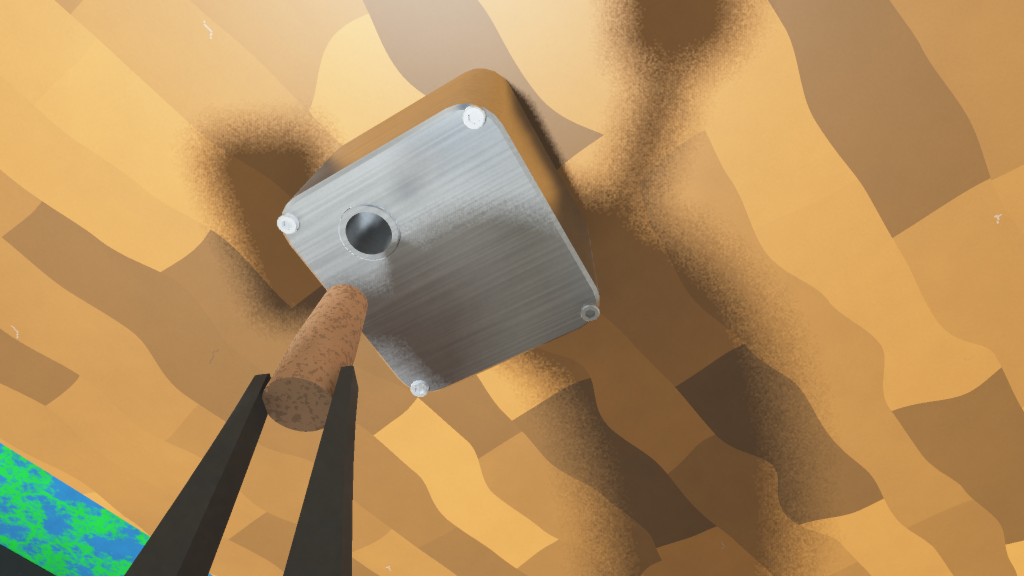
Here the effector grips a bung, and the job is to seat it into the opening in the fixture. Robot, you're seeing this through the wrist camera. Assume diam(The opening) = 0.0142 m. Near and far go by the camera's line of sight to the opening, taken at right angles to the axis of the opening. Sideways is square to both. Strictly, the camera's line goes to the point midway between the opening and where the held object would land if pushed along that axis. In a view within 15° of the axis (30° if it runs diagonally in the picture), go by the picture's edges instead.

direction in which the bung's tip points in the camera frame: [0.03, -0.54, 0.84]
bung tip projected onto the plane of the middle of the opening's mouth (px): (380, 236)
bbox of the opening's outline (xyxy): [345, 212, 392, 254]
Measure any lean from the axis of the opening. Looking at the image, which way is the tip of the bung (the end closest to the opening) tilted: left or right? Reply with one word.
left
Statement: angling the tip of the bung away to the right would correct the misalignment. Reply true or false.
true
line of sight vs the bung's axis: 38°
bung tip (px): (346, 302)
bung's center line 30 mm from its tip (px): (309, 382)
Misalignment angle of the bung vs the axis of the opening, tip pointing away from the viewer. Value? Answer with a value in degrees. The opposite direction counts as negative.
-3
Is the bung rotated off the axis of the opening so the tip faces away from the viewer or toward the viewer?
toward
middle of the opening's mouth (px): (368, 233)
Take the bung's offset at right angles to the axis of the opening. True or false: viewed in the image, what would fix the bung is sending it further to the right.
False
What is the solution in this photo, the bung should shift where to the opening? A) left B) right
A
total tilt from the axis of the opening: 3°
